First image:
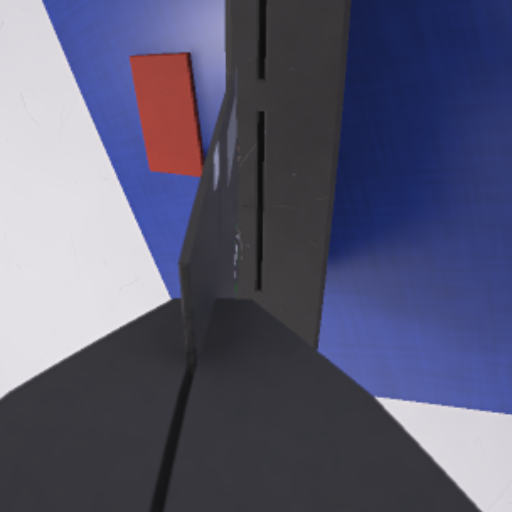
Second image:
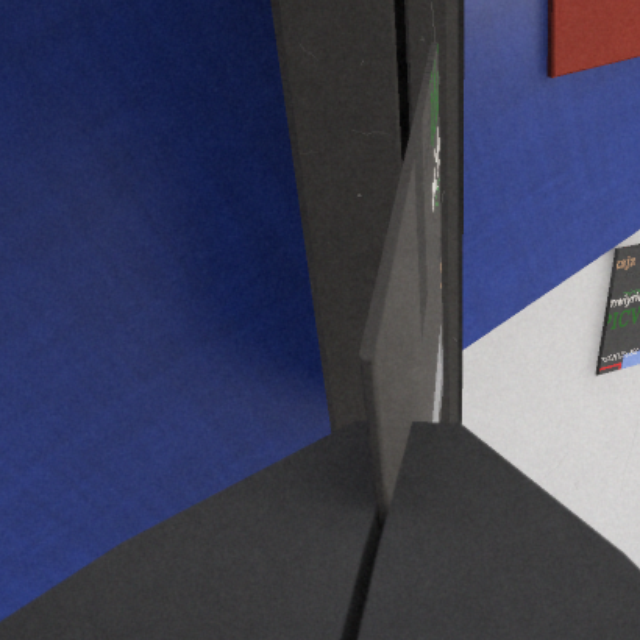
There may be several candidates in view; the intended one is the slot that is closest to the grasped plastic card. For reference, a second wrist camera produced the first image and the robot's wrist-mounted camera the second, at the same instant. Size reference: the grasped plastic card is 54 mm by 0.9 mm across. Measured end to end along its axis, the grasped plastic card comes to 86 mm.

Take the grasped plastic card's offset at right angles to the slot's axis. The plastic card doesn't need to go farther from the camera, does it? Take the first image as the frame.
Yes, it does.
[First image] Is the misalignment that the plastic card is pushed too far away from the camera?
No
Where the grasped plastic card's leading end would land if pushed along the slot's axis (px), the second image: (439, 218)
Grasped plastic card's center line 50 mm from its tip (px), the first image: (222, 291)
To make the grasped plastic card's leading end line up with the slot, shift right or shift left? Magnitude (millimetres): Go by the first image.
Right, 7 mm
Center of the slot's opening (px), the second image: (404, 127)
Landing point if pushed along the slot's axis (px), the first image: (239, 160)
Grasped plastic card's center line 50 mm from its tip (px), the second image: (420, 404)
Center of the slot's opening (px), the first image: (260, 208)
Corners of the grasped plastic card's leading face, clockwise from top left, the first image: (233, 71), (237, 71), (239, 265), (235, 265)
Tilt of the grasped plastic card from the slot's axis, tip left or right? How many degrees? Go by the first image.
Left, 1 degree
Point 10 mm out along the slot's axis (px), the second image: (401, 142)
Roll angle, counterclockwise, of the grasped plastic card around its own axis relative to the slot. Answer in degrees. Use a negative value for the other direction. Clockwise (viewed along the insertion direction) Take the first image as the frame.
0
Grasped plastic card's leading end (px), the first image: (236, 175)
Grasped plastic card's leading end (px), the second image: (438, 236)
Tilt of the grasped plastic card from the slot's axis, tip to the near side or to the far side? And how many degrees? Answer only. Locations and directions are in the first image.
Far side, 3 degrees
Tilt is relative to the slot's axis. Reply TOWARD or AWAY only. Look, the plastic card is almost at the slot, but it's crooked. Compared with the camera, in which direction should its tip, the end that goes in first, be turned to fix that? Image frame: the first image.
TOWARD
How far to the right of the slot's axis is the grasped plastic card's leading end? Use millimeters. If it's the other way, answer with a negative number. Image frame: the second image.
5
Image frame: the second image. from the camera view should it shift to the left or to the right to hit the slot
to the left
